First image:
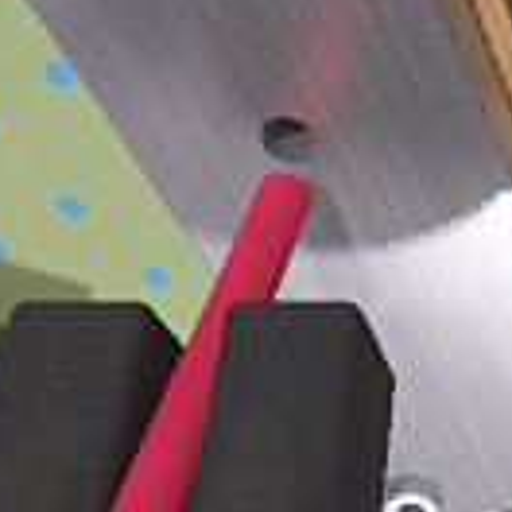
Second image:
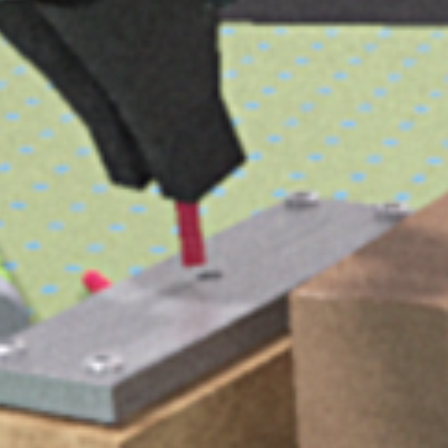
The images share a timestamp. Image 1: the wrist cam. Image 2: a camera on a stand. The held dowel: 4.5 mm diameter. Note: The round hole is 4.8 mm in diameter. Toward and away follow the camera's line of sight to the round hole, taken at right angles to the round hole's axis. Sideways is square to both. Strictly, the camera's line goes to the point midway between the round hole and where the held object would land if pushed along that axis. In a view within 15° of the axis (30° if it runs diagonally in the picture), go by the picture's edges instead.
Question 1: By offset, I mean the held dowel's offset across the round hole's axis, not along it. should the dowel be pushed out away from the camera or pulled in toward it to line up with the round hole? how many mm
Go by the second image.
pushed out away from the camera, 2 mm
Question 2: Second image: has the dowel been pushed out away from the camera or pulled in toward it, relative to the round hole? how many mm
pulled in toward the camera, 2 mm
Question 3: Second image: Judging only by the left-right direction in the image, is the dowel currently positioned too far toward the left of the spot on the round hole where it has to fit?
Yes
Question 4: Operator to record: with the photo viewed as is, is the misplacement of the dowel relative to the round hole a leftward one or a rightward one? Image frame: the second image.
Leftward
